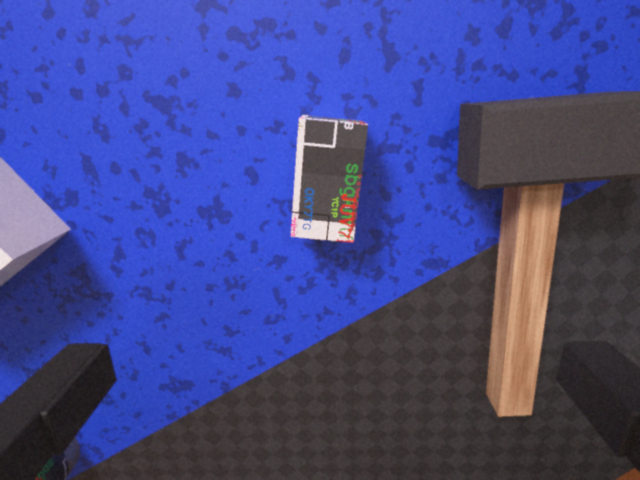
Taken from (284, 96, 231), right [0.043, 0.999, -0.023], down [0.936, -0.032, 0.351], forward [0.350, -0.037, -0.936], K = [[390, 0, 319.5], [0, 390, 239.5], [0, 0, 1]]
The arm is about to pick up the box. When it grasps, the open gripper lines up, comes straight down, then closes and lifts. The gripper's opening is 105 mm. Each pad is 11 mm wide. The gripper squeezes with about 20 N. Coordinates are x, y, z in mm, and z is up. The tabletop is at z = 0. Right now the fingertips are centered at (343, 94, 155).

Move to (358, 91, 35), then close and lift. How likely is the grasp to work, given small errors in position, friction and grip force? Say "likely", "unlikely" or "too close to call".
unlikely

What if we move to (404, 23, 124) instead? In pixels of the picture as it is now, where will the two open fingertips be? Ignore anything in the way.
(5, 450) and (284, 451)

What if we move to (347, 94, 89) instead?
(200, 265) and (465, 262)
